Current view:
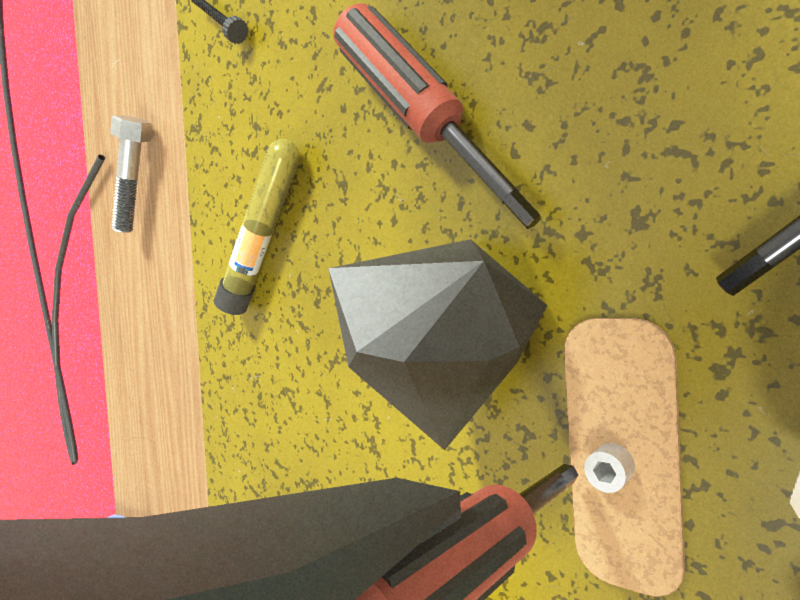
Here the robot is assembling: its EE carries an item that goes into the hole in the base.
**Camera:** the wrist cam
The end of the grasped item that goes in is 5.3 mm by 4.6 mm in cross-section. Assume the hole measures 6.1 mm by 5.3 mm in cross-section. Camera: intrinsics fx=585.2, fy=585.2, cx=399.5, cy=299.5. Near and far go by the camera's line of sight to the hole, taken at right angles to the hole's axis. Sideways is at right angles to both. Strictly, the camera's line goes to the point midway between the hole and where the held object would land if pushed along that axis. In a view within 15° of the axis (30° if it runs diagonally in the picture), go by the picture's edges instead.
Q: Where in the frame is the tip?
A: (569, 473)
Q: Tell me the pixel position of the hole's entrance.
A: (604, 472)
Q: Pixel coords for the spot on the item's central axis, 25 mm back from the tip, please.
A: (532, 499)
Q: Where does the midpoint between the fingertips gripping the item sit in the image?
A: (431, 555)
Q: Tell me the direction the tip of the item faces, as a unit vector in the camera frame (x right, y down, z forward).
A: [0.57, 0.00, 0.82]
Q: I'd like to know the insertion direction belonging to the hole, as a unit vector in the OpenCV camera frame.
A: [0.63, -0.12, 0.77]
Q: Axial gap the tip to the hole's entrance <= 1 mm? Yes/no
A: yes
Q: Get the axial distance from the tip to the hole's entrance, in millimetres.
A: 0.5
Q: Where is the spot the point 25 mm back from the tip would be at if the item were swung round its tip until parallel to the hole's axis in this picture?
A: (524, 510)
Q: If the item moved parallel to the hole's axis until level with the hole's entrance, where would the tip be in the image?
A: (569, 472)
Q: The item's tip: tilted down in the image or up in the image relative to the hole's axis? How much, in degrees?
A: 1.3 degrees down
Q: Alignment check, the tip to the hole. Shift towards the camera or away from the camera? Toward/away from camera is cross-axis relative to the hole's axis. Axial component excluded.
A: towards
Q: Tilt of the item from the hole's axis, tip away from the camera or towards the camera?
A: away
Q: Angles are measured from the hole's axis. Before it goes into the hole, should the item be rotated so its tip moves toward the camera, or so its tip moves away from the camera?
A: It should be rotated so its tip moves toward the camera.
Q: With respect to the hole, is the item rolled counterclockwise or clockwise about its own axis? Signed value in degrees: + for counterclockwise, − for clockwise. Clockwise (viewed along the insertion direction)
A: -0.8
